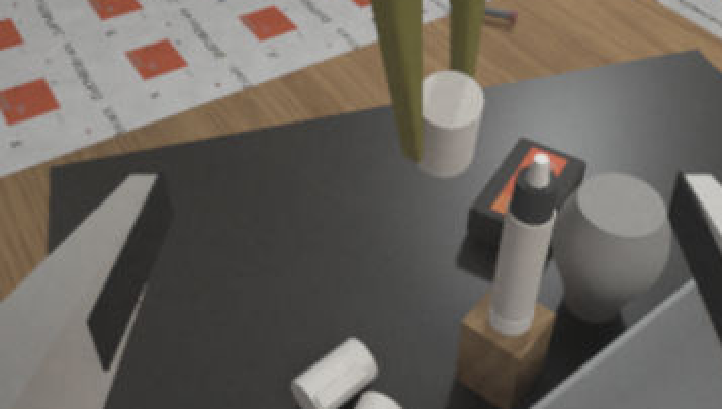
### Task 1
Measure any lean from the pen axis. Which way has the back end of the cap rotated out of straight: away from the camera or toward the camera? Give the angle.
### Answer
Toward the camera, 18°

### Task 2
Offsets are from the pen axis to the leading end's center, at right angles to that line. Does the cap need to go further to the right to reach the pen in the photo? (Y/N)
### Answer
Y

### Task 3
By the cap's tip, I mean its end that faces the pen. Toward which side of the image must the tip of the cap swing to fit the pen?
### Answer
Right

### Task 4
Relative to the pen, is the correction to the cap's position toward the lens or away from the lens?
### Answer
Away from the lens
